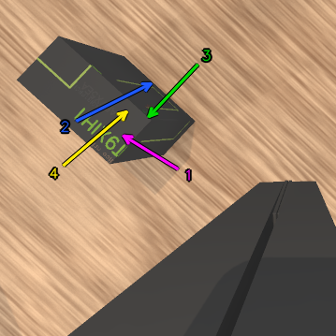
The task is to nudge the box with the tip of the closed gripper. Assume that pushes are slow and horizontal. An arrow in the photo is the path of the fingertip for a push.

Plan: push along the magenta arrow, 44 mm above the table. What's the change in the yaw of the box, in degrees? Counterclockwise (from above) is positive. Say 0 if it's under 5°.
-17
